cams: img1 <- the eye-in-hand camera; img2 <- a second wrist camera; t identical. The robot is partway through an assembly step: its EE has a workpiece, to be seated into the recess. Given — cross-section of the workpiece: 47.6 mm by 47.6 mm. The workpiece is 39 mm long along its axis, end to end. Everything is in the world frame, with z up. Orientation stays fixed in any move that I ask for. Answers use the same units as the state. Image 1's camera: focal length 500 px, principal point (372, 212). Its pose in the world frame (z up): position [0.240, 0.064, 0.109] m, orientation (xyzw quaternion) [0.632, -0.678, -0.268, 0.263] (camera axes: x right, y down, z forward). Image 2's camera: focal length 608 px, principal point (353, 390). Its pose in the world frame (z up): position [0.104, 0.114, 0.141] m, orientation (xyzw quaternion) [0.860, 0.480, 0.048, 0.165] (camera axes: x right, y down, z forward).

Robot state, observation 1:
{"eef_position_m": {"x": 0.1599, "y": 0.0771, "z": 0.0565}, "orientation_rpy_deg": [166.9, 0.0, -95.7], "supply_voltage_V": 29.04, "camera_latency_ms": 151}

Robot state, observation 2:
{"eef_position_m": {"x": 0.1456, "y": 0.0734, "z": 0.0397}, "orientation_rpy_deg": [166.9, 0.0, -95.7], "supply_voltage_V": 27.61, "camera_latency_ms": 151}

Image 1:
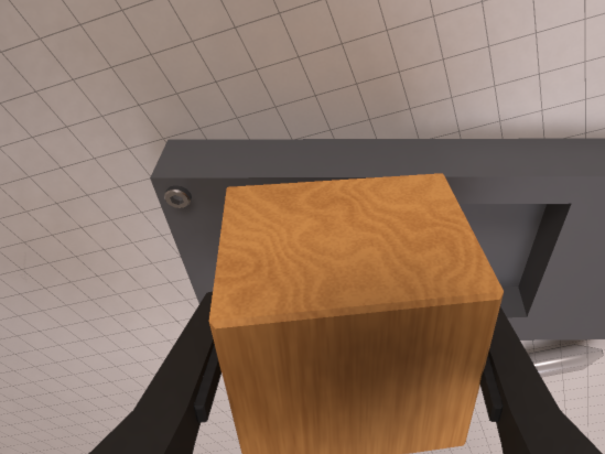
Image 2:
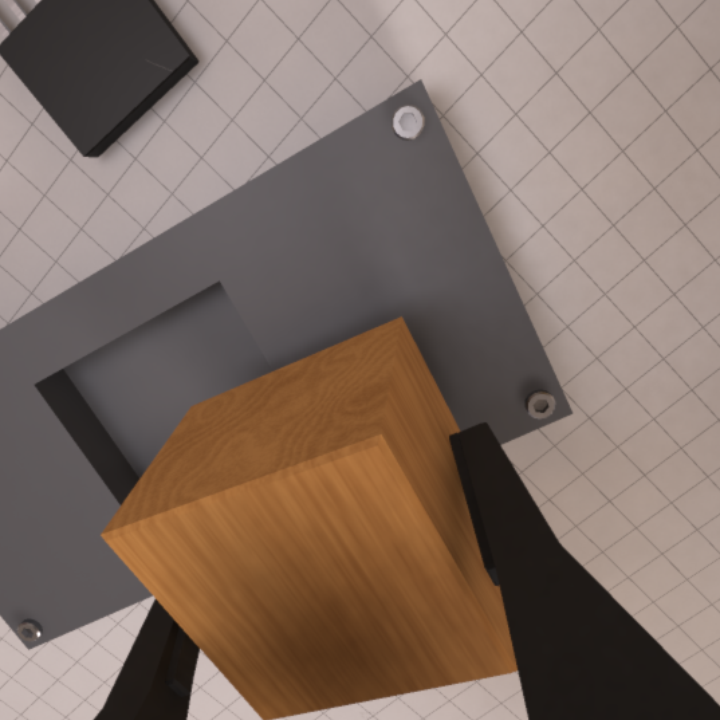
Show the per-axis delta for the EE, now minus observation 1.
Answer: {"x": -0.0143, "y": -0.0037, "z": -0.0168}

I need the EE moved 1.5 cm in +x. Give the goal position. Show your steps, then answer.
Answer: Now at {"x": 0.1456, "y": 0.0734, "z": 0.0397}
Move by {"x": 0.0150, "y": 0.0000, "z": 0.0000}
x: 0.1456 + 0.0150 = 0.1606
y: 0.0734 + 0.0000 = 0.0734
z: 0.0397 + 0.0000 = 0.0397
So: {"x": 0.1606, "y": 0.0734, "z": 0.0397}

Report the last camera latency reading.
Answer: 151 ms
